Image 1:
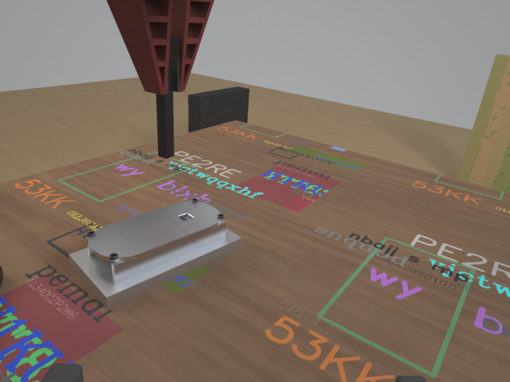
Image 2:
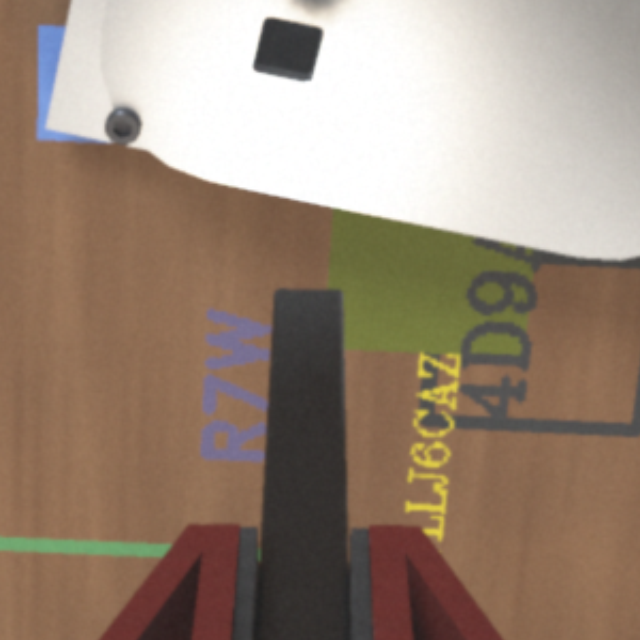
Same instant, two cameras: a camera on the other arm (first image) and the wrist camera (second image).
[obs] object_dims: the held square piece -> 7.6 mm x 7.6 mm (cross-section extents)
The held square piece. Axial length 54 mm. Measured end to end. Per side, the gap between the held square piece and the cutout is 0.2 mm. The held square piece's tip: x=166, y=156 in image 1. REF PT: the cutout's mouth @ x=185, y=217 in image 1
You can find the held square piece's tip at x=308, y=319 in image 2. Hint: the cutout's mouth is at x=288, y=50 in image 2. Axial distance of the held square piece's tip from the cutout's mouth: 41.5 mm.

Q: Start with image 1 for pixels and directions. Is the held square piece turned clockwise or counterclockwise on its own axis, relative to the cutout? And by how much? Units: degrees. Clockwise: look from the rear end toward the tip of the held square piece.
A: 12° counterclockwise

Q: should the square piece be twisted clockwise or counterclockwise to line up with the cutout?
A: clockwise

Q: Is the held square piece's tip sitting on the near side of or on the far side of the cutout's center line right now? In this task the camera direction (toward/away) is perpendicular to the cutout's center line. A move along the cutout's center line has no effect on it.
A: far side

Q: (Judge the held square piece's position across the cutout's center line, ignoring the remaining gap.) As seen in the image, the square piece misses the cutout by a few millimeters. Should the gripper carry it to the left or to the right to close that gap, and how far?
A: To the right, 12.0 mm

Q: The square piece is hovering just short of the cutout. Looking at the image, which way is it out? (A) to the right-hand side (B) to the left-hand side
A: B

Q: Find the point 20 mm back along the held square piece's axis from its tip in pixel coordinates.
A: x=165, y=126

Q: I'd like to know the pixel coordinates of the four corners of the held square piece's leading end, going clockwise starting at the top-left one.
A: x=157, y=156, x=166, y=153, x=174, y=156, x=166, y=158

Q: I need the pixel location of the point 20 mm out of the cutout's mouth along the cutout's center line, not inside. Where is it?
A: x=185, y=190

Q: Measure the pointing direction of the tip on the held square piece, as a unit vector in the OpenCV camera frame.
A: [-0.07, 0.90, 0.42]

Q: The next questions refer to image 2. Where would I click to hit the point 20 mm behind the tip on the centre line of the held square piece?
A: x=306, y=434

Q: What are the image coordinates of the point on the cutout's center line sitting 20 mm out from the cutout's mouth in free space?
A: x=284, y=117

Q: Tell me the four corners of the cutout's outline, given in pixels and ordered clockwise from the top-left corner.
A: x=264, y=15, x=325, y=29, x=310, y=84, x=251, y=71

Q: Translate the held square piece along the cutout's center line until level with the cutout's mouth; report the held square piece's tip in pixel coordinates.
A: x=310, y=145

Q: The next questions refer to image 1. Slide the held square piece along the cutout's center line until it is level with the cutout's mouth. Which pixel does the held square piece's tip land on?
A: x=167, y=212
